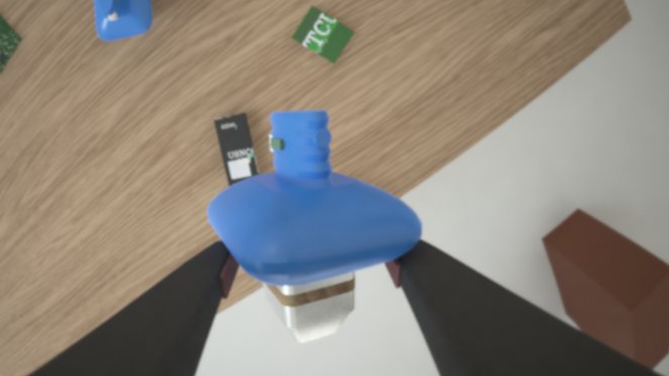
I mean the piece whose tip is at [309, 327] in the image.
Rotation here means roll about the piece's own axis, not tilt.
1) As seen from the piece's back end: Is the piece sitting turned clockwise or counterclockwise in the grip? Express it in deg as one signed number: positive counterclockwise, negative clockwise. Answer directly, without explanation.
24
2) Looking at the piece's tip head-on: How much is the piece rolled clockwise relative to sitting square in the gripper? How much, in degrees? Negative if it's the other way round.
24
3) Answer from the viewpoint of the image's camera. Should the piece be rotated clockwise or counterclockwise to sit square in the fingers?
Clockwise
